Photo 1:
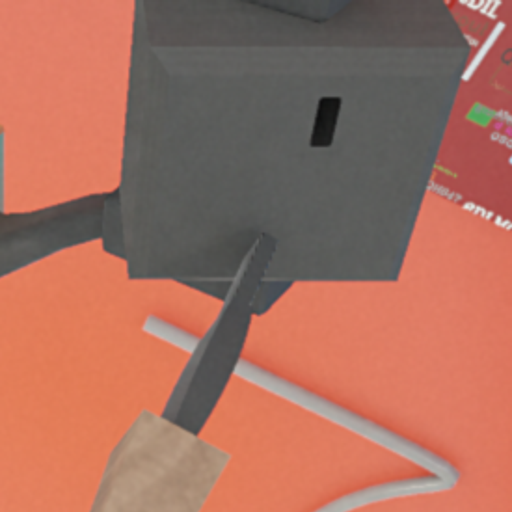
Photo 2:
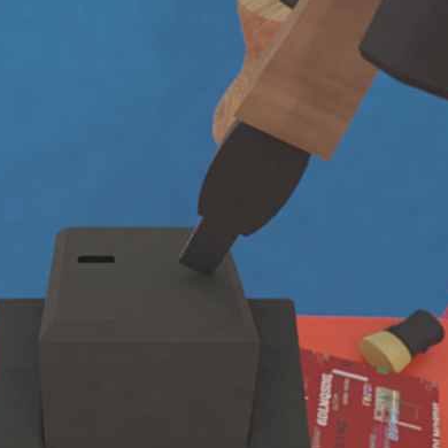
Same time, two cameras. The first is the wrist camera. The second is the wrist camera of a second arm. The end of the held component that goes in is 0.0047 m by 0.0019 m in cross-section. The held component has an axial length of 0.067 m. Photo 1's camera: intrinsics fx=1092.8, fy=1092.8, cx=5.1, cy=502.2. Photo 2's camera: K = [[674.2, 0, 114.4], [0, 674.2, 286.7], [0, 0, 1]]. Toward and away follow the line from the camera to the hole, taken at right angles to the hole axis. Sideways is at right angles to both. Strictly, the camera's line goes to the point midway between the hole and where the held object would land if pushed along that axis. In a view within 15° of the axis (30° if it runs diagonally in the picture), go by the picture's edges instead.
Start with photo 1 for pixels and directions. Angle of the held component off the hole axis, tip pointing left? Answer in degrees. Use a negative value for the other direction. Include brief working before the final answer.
Tip at (262, 248)
30 mm back along its center line: (149, 495)
If it were straight, that would be at (314, 465)
The difference has a component of 171.9 px left
At about 12.06 px/mm, that's 171.9 / 12.06 = 14.3 mm
Its tail end leans asin(14.3 / 30) = 28° that way, so its tip points right
Answer: -28
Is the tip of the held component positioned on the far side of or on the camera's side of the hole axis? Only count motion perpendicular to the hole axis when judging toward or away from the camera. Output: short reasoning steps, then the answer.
Photo 1: tip at (262, 248), hole at (325, 122)
Photo 2: tip at (196, 265), hole at (96, 259)
Let g be the gap along the axis, d the offset away from photo 1's camera, and s the offset to the right in photo 1
s ≈ -8.6 mm
In photo 1 it looks 8.7 mm out along the axis: 0.52 g + 0.85 d + 0.06 s = 8.7
In photo 2 it looks -0.9 mm out along the axis: 0.88 g + 0.18 d + 0.44 s = -0.9
Solving: g = 1.2 mm, d = 10.1 mm
Answer: far side
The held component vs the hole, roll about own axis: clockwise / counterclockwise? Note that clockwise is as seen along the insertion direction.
clockwise
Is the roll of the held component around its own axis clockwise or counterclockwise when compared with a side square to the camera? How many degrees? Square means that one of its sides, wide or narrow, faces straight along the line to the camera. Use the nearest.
clockwise, 9°
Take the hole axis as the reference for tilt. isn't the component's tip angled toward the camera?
yes
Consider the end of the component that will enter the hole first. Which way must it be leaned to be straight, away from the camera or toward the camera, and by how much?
Away from the camera, 4°
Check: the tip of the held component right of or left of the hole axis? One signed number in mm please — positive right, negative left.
-8.6
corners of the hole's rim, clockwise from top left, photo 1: (319, 96), (342, 97), (331, 147), (308, 147)
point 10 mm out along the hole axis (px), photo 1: (346, 181)
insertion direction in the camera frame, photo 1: [0.02, -0.74, 0.67]
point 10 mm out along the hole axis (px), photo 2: (95, 188)
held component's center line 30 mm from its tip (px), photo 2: (312, 75)
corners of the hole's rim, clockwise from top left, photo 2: (78, 255), (114, 255), (114, 263), (77, 263)
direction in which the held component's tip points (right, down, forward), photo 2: [-0.25, 0.55, 0.80]
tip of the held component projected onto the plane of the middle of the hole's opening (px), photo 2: (195, 273)
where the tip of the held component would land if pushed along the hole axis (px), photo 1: (260, 241)
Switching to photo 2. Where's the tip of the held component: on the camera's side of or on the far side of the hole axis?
camera's side
